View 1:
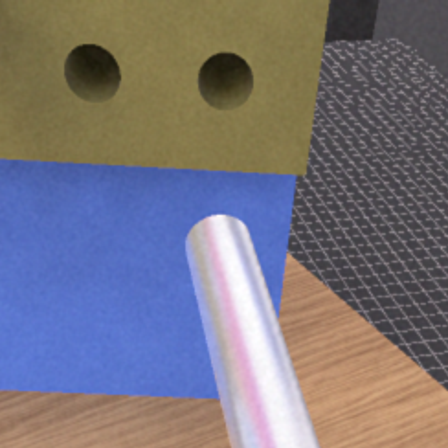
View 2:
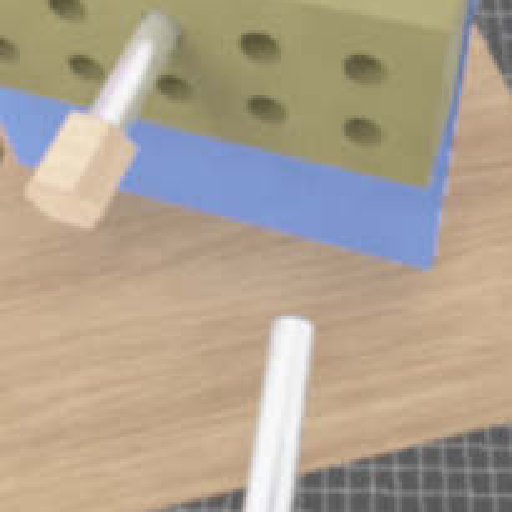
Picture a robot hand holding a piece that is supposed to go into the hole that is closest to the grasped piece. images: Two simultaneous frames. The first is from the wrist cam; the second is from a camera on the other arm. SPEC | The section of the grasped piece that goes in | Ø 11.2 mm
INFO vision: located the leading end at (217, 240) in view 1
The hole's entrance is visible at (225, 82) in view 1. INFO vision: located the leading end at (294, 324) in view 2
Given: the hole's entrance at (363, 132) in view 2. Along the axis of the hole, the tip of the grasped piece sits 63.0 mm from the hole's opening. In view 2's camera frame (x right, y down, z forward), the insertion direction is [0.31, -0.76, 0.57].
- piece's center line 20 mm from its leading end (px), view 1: (238, 316)
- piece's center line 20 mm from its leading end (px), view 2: (283, 400)
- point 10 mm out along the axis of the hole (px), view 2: (353, 158)
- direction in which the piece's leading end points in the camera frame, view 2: [0.14, -0.82, 0.55]
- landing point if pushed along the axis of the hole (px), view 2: (359, 138)
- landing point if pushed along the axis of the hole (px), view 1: (220, 95)
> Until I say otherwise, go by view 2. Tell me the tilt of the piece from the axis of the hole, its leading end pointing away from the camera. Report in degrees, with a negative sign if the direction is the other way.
-1.6
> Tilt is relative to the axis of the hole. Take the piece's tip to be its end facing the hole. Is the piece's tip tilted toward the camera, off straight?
Yes.
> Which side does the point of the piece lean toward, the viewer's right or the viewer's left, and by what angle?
The viewer's left, 10.8°
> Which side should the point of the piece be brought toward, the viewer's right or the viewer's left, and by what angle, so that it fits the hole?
The viewer's right, 10.8°
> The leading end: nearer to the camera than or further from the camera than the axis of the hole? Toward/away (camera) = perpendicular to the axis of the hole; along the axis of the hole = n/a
further
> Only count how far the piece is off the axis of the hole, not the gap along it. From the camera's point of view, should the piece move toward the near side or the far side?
Toward the near side.
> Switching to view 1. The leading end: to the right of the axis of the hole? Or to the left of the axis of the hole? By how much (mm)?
left, 1 mm
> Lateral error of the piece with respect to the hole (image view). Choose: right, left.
Left
